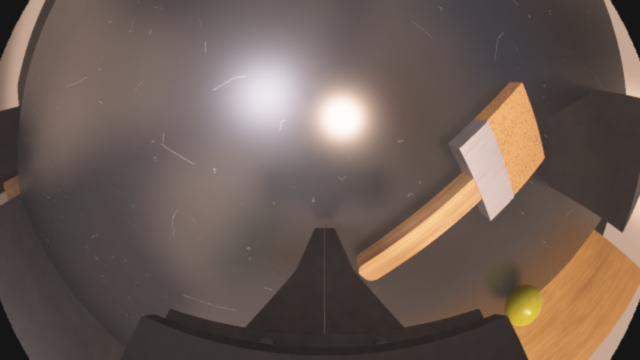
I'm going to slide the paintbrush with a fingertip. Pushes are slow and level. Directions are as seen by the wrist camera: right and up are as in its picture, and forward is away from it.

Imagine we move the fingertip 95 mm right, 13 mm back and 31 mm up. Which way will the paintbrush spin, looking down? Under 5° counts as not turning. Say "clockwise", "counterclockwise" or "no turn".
no turn

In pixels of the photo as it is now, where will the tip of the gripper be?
(478, 176)

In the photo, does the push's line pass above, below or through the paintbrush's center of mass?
Through it

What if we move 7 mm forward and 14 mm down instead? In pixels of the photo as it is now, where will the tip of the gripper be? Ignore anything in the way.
(324, 249)
